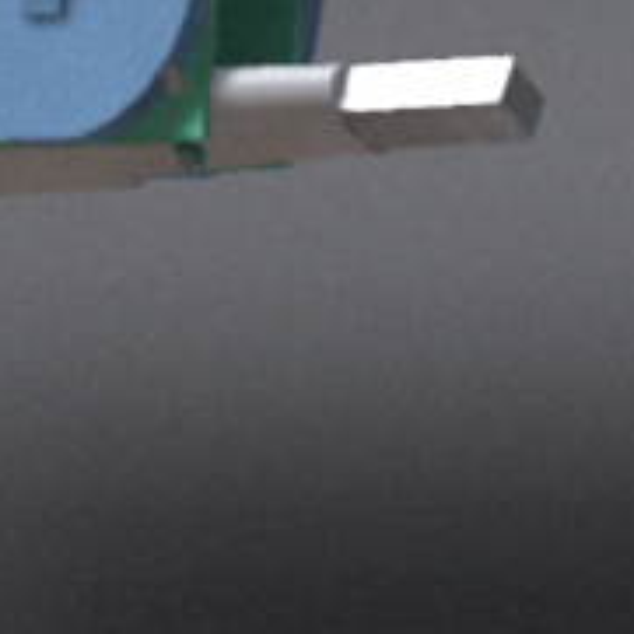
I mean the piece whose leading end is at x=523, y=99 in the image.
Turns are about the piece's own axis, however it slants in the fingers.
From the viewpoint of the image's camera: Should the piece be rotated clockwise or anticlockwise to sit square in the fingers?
anticlockwise
